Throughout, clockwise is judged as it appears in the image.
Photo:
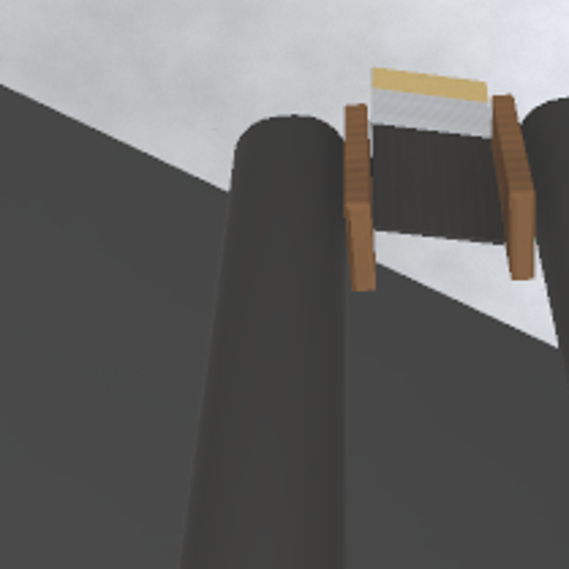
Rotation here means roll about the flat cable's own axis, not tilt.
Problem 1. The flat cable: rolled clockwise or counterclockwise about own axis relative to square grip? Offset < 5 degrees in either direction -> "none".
Clockwise
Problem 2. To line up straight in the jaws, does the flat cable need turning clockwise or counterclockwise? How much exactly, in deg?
12 degrees counterclockwise
